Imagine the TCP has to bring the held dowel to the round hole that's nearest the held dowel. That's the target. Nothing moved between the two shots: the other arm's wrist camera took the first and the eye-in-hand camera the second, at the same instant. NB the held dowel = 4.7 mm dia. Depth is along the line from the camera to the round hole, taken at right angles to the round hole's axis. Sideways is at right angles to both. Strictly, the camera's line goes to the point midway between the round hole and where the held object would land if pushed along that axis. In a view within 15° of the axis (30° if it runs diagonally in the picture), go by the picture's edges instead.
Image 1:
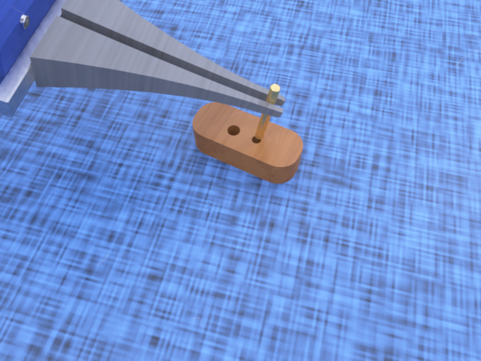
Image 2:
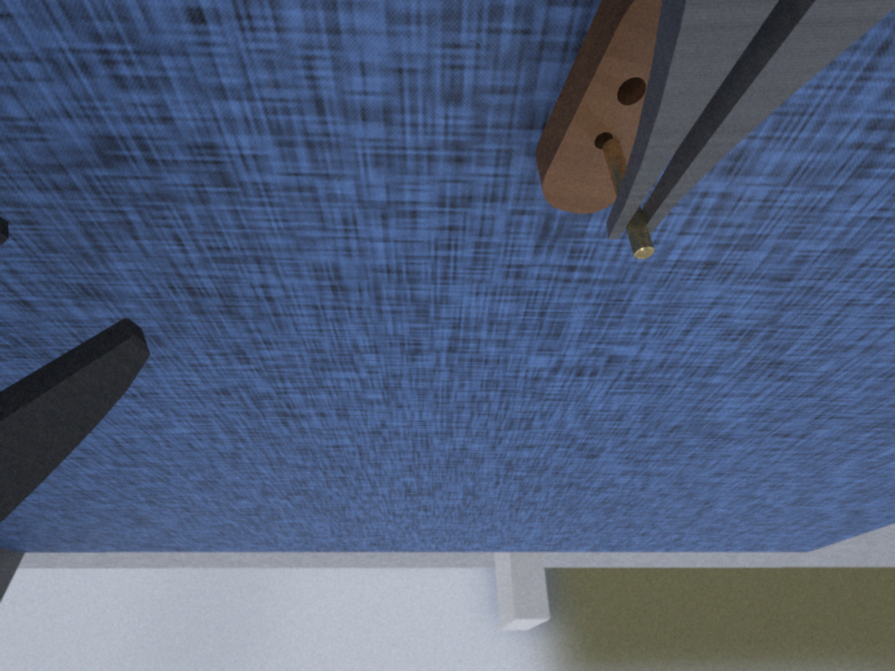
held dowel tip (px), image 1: [259, 136]
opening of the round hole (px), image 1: [256, 139]
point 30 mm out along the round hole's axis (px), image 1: [258, 101]
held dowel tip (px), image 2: [610, 144]
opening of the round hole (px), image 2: [603, 140]
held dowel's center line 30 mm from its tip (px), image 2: [637, 231]
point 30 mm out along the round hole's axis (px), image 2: [630, 212]
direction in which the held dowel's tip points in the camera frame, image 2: [-0.06, -0.89, 0.46]
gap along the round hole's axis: 0.000 m
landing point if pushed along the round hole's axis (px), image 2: [610, 143]
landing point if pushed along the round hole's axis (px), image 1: [259, 136]
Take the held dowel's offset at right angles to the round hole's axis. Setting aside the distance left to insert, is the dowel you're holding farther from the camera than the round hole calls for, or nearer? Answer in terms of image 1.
Farther
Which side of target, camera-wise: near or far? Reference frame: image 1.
Far.
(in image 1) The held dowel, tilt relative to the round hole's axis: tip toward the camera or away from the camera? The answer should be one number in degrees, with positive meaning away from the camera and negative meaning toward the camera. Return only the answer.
-1
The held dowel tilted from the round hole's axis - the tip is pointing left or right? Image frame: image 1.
left
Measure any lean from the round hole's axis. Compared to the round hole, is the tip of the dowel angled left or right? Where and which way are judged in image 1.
Left.
